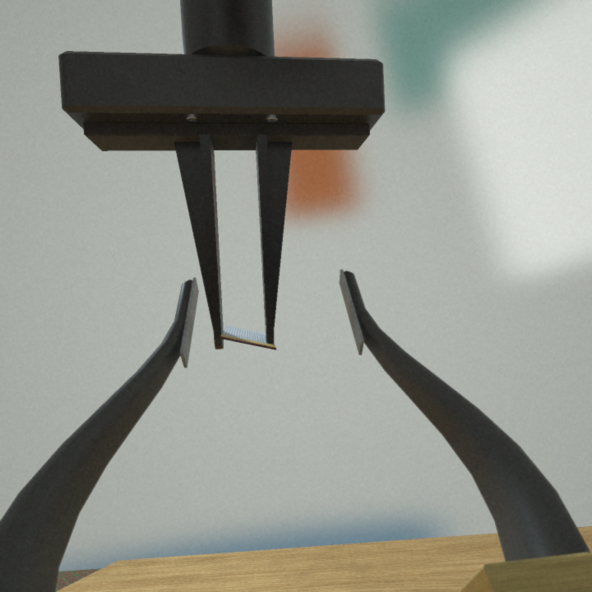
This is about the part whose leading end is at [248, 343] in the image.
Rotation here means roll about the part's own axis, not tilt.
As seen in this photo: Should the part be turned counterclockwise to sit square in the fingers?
Yes

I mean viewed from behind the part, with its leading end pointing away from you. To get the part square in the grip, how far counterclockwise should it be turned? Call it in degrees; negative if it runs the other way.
-16

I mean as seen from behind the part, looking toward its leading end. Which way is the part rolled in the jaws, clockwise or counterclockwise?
Counterclockwise
